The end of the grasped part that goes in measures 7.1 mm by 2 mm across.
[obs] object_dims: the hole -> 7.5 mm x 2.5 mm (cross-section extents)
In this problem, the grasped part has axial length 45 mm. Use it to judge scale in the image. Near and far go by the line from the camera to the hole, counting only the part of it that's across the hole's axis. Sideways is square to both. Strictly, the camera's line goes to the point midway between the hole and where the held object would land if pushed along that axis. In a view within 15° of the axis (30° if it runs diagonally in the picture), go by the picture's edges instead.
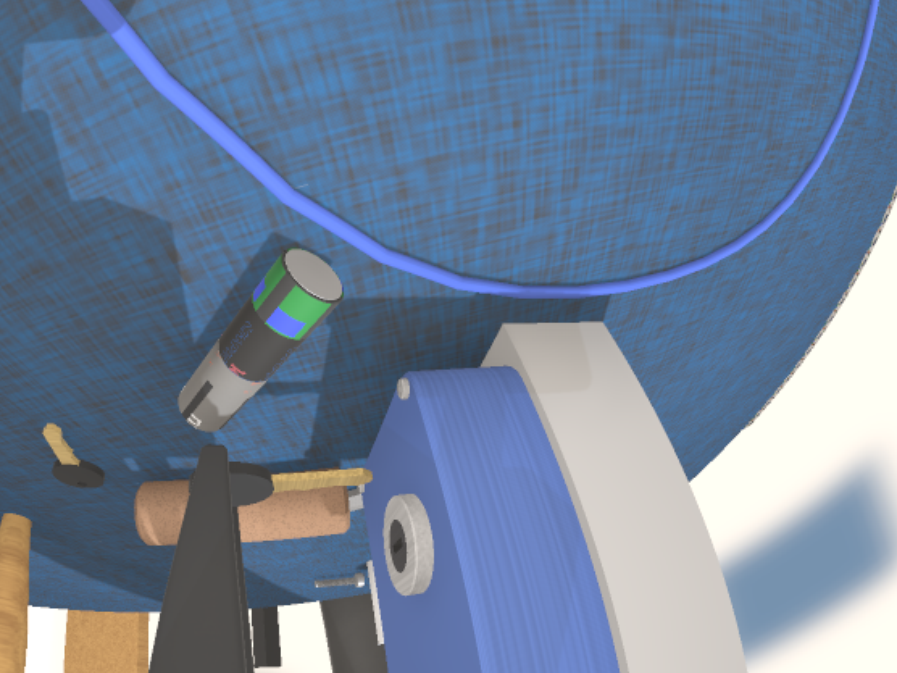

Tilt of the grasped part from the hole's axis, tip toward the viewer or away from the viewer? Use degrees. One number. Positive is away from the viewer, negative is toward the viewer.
2
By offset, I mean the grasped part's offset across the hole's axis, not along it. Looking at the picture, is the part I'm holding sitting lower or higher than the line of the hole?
higher
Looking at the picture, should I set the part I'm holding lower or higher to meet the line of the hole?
lower
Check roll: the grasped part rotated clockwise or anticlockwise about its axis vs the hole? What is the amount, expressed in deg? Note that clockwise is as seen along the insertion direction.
Hard to tell from this view: somewhere between 7° clockwise and 20° anticlockwise. I'd look again from closer, or from another side.
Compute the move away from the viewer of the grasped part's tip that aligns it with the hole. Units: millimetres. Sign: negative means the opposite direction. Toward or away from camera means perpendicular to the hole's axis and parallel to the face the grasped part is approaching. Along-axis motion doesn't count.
-6.4
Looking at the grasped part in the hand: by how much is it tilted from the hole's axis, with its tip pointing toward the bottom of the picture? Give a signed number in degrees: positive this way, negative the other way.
-1
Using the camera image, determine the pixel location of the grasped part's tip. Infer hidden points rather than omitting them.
[371, 476]
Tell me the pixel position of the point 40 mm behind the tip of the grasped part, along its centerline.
[209, 486]
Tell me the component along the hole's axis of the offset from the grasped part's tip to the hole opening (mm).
3.3 mm
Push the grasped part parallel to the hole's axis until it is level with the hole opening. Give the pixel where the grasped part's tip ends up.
[383, 475]
